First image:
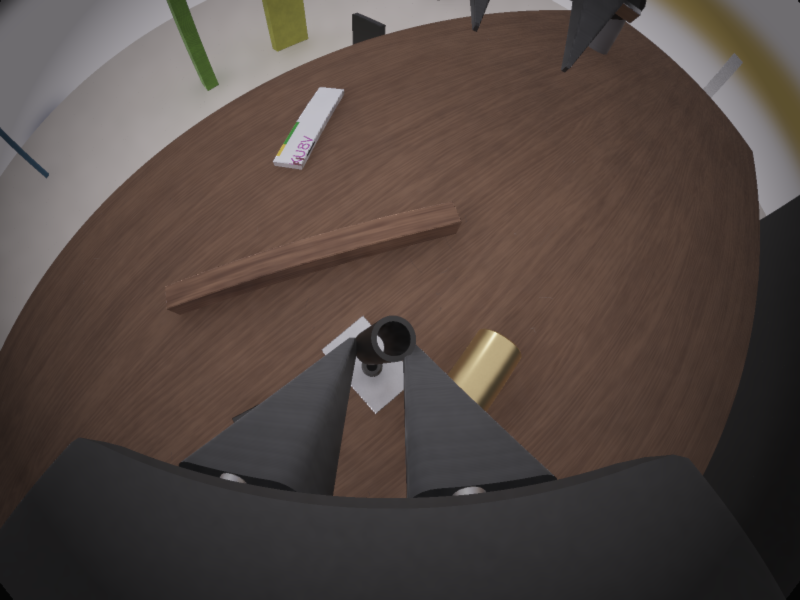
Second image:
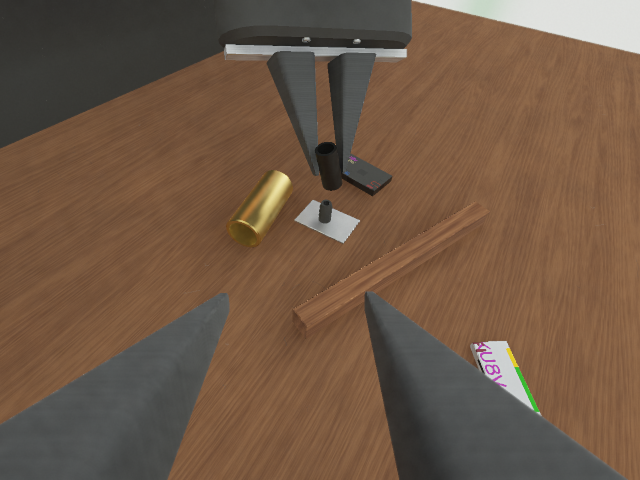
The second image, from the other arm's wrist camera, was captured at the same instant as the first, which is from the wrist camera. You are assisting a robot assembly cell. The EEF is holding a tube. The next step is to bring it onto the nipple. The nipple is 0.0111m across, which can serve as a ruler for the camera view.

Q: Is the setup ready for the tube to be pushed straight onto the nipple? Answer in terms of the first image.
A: Not yet. Tilt the tube's tail end 14° left, pivoting on its lower end. Shift the tube 6.8 mm down in the image. Then slide it straight on.
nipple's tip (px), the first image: [371, 365]
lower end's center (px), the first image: [370, 347]
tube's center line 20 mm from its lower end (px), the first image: [383, 342]
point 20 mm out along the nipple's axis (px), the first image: [371, 363]
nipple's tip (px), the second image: [326, 203]
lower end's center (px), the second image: [332, 183]
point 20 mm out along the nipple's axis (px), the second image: [328, 184]
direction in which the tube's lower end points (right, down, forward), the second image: [0.17, 0.61, 0.78]
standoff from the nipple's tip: 25.6 mm
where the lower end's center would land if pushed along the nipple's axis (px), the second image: [329, 208]
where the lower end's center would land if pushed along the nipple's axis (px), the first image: [371, 352]

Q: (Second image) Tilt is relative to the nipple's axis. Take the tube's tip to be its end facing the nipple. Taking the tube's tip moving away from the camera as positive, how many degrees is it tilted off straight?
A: 5°

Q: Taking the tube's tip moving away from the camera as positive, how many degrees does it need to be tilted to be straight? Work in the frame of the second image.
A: -5°
